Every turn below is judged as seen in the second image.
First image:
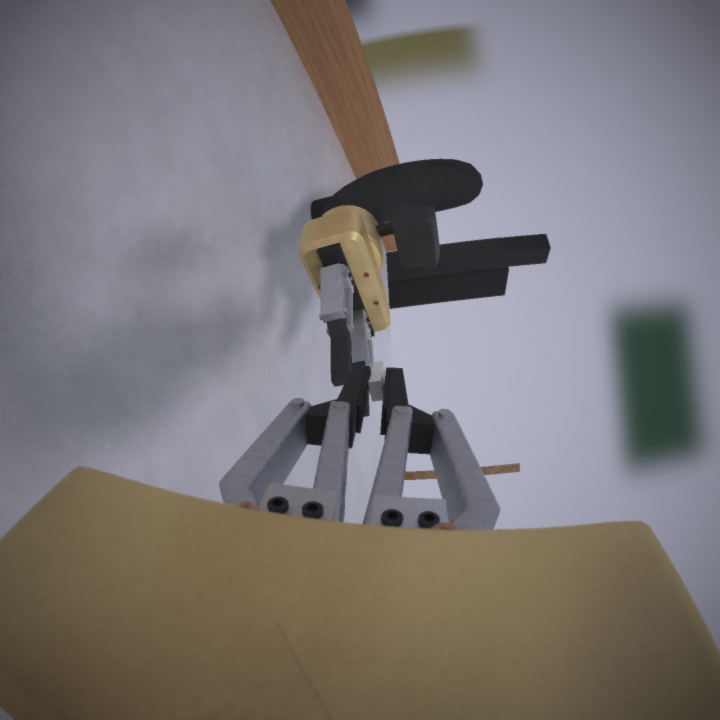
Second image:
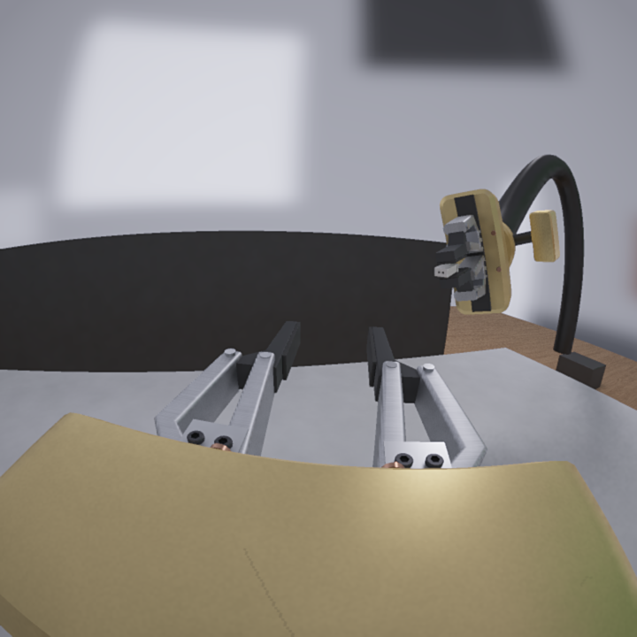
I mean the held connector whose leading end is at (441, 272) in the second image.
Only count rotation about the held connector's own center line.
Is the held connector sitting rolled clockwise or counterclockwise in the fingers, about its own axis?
clockwise
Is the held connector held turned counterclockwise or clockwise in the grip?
clockwise
